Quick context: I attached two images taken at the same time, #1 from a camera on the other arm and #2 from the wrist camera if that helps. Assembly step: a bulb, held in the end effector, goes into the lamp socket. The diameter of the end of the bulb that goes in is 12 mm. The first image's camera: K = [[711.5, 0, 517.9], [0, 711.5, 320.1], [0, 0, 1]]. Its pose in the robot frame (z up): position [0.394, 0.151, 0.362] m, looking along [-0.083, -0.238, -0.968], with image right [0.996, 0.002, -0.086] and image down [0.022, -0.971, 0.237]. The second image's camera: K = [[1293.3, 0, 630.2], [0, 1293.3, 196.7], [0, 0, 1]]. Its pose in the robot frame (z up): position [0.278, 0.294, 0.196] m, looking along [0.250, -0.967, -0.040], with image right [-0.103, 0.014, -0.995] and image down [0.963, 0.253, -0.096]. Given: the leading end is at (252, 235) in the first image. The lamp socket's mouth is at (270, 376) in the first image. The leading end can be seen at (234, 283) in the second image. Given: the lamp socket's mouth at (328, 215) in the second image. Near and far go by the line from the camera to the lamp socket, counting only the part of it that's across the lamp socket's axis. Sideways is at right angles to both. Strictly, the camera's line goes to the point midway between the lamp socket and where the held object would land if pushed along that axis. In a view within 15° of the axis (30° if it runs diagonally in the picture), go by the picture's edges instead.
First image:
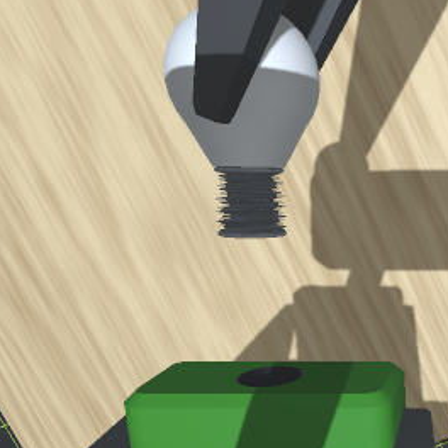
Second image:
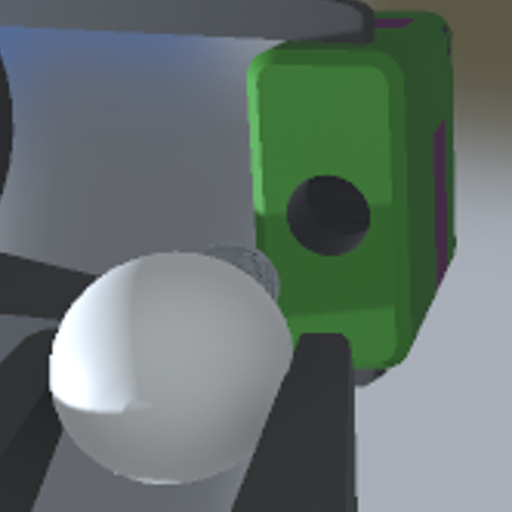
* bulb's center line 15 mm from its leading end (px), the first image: (248, 149)
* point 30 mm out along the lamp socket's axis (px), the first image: (255, 223)
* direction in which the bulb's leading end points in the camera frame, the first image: [-0.02, 0.98, 0.20]
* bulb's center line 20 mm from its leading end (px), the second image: (192, 343)
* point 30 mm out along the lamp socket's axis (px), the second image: (274, 278)
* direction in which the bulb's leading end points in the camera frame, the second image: [-0.05, -0.27, 0.96]
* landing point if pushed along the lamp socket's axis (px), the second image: (291, 223)
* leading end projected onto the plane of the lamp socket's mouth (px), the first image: (267, 385)
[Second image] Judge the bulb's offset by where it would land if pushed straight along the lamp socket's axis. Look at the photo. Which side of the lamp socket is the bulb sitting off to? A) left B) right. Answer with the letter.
A
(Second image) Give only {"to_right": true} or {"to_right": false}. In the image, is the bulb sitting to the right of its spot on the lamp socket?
{"to_right": false}
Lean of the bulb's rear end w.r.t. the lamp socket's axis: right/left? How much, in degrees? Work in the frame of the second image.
3 degrees right
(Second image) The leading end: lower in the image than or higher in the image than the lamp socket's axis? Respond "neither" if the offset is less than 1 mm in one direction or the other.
lower
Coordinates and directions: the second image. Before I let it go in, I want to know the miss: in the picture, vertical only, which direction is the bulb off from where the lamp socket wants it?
Down
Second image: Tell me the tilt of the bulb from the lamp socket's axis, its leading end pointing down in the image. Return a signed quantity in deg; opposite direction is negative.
-1
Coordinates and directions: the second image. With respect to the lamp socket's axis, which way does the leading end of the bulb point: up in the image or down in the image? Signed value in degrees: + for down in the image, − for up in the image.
-1
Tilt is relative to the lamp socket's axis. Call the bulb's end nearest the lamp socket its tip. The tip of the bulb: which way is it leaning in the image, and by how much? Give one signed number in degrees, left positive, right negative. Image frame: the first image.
2°
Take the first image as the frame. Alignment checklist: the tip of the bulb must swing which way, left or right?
right
